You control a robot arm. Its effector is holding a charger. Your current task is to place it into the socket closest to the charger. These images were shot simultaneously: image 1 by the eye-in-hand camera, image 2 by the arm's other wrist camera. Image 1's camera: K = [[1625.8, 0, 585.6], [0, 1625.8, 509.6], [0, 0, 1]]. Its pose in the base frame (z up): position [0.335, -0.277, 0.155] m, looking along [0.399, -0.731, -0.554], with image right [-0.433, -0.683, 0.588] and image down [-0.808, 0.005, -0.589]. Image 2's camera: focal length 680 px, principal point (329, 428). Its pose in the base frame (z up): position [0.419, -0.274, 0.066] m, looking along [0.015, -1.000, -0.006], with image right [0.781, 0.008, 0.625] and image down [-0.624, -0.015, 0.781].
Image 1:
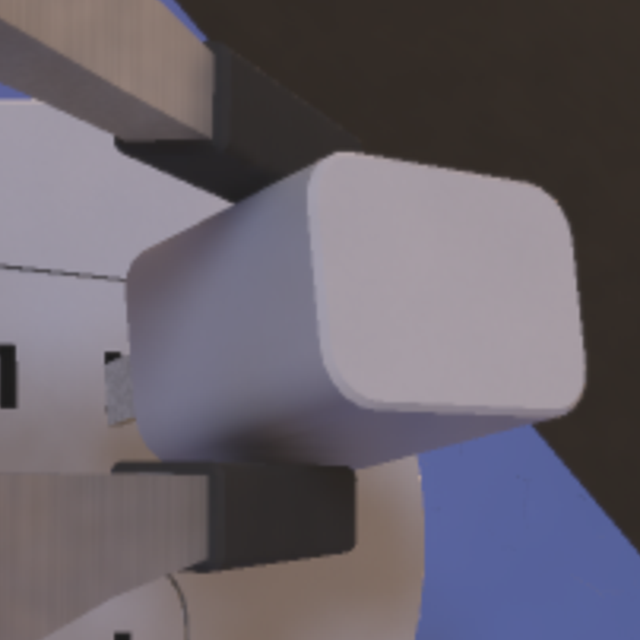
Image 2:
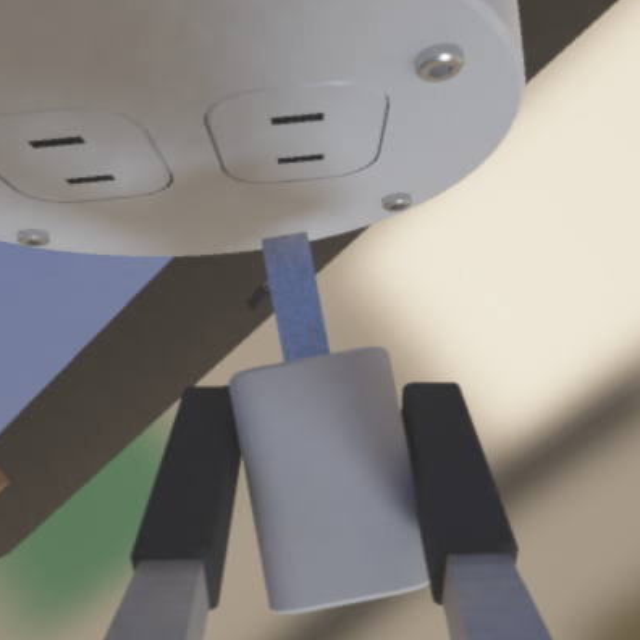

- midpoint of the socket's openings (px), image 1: (62, 379)
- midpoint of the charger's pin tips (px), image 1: (166, 398)
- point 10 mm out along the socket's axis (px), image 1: (110, 369)
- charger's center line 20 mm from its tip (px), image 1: (271, 359)
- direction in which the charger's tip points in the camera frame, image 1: [-0.69, 0.14, 0.71]
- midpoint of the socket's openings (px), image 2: (299, 140)
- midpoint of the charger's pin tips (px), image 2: (286, 251)
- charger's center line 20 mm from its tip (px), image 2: (312, 385)
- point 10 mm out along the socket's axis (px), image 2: (306, 211)
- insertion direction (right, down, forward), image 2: [-0.10, -0.99, 0.01]
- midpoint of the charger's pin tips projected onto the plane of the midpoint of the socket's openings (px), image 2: (277, 154)
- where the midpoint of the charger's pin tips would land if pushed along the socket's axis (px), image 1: (95, 411)
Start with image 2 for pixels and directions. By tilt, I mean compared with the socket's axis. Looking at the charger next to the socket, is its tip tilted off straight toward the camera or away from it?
Its tip is tilted off away from the camera.
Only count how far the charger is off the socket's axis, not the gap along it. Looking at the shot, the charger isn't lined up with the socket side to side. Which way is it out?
Left
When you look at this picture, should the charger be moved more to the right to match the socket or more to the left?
right
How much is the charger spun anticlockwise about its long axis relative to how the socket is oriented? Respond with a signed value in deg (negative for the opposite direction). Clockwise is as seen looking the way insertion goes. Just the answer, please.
0
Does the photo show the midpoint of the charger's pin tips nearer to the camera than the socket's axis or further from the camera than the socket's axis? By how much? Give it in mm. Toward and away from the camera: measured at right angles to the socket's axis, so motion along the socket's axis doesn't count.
4.0 mm further
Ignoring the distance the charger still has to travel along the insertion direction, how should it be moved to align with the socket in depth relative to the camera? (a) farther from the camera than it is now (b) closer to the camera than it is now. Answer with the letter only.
b
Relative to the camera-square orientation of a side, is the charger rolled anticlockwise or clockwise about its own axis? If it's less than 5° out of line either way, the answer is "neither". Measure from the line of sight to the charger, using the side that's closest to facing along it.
neither
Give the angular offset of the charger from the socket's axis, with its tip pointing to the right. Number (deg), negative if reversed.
-5
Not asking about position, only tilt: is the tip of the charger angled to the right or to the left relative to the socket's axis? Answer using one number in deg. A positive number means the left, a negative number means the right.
5
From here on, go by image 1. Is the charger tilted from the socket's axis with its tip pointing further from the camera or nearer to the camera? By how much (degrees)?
2° further
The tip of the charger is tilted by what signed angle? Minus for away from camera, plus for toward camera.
-2°
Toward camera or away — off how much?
3.1 mm away from the camera.
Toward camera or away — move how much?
3.1 mm toward the camera.
